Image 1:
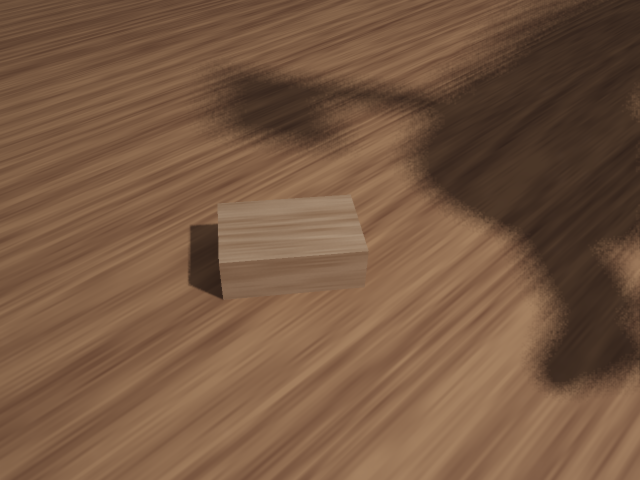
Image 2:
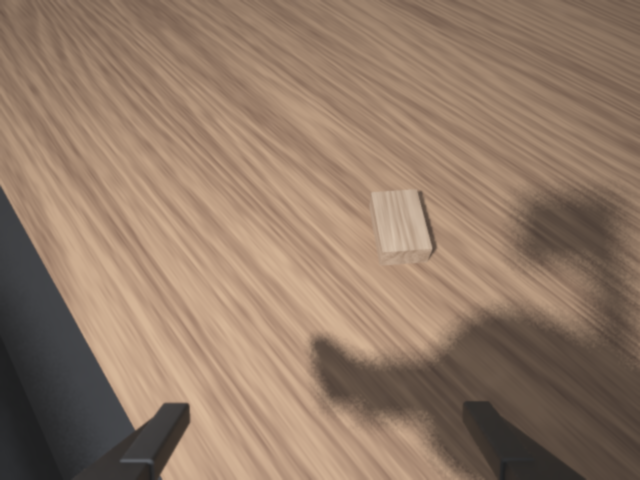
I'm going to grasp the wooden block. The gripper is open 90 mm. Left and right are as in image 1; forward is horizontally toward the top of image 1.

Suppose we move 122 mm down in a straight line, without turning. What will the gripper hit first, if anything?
The table
